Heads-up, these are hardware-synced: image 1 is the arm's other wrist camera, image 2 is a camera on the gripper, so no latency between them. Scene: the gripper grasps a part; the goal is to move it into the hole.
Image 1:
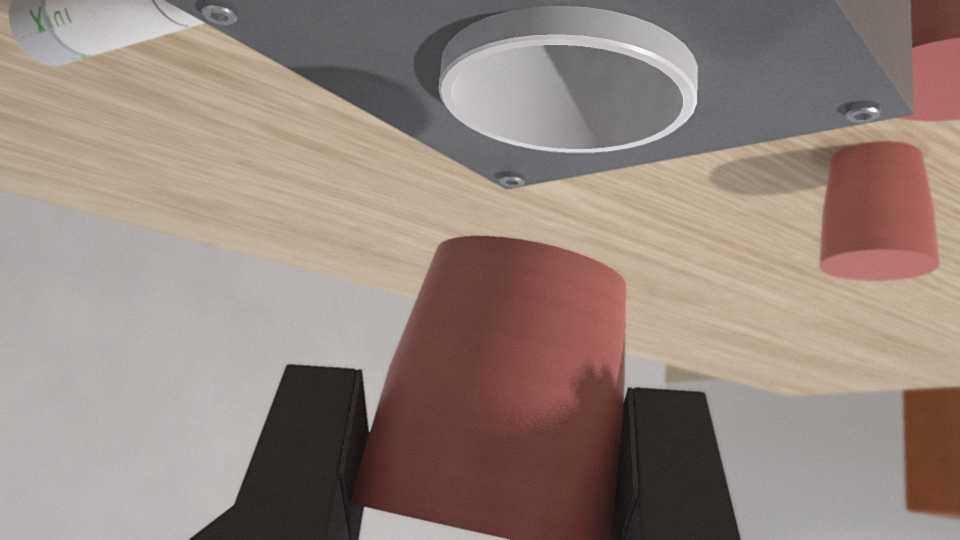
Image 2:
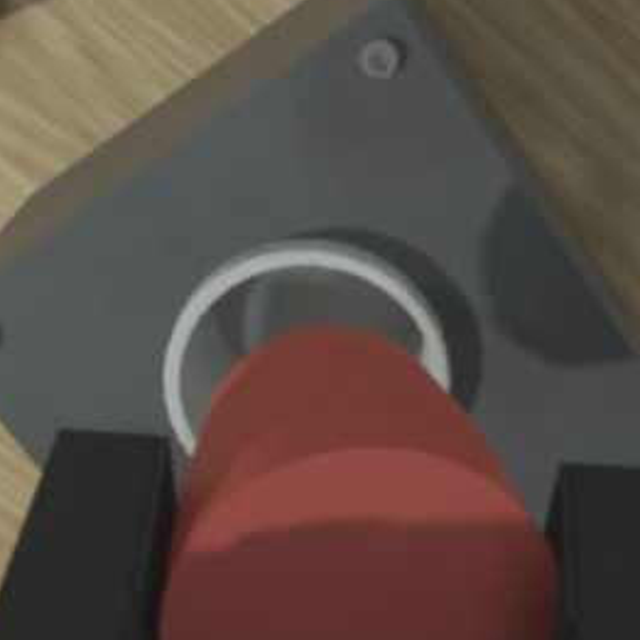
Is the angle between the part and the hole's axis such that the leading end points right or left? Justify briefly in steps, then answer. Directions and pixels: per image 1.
Leading end at x=530, y=270
30 mm back along its center line: x=486, y=483
If it were straight, that would be at x=512, y=487
The difference has a component of 25.8 px left
At about 7.57 px/mm, that's 25.8 / 7.57 = 3.4 mm
Its back end leans asin(3.4 / 30) = 7° that way, so its leading end points right
So: Right
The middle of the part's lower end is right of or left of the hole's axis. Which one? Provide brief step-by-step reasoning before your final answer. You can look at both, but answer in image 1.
Leading end at x=530, y=270, hole at x=565, y=103
Gap along the axis ≈ 23.8 mm
Pushed straight in, it lands at x=543, y=114
Its miss has a component of 21.2 px left
Scale that way ≈ 6.92 px/mm
Offset = 21.2 / 6.92 = 3.1 mm
So: Left
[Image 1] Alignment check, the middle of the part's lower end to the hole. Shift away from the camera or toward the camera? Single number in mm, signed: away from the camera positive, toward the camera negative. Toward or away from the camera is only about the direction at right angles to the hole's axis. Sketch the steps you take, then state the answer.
Image 1: leading end at x=530, y=270, hole at x=565, y=103
Image 2: leading end at x=326, y=440, hole at x=307, y=387
Let g be the gap along the axis, d the offset away from image 1's camera, and s the offset to the right in image 1
s ≈ -3.1 mm
In image 1 it looks 23.3 mm out along the axis: 0.9 g + 0.44 d + 0.01 s = 23.3
In image 2 it looks 5.5 mm out along the axis: 0.41 g - 0.91 d + 0.08 s = 5.5
Solving: g = 23.8 mm, d = 4.4 mm
So: -4.4
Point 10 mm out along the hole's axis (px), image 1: x=560, y=168
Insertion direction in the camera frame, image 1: [0.10, -0.96, 0.26]
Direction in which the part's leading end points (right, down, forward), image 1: [0.21, -0.94, 0.25]
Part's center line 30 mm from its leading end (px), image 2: x=356, y=590
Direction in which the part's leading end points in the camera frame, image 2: [-0.09, -0.34, 0.93]
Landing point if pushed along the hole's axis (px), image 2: x=331, y=356
